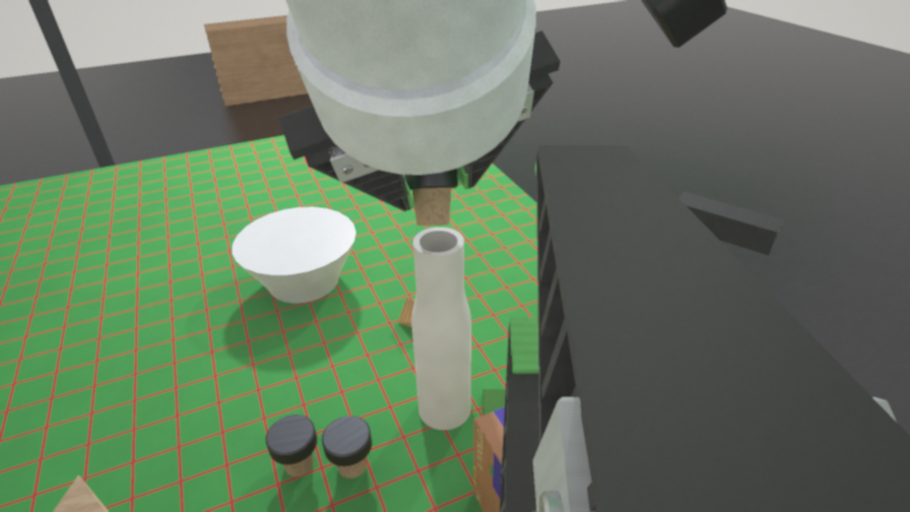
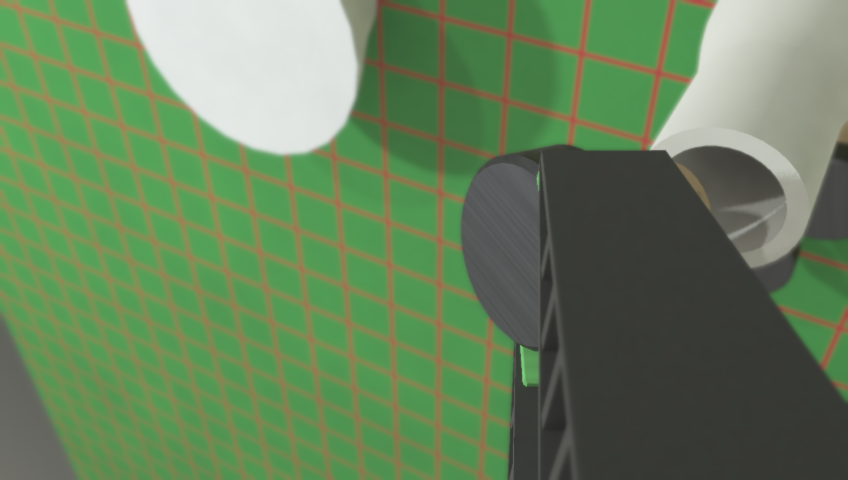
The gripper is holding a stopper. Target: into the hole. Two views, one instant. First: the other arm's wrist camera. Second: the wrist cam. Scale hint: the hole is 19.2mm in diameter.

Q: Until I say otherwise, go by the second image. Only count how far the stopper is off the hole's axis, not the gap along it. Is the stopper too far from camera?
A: Yes
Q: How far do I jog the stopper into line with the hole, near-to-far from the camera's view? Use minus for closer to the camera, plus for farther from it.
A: -1 mm
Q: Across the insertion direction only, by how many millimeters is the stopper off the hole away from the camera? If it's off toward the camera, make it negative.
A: +1 mm
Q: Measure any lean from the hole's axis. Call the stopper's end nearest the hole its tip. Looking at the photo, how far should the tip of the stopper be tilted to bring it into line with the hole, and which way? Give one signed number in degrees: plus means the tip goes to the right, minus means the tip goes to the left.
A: -30°
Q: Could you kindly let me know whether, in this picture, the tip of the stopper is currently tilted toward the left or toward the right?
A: The tip is tilted toward the right.
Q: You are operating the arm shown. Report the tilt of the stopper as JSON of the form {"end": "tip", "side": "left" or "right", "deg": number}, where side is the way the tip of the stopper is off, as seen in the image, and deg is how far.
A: {"end": "tip", "side": "right", "deg": 30}
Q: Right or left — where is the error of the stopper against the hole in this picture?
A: Left
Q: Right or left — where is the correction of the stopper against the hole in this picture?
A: Right
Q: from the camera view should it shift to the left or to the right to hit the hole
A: to the right
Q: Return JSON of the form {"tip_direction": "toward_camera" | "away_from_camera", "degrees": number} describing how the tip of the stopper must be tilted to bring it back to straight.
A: {"tip_direction": "toward_camera", "degrees": 6}
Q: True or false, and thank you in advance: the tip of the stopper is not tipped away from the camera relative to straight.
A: False
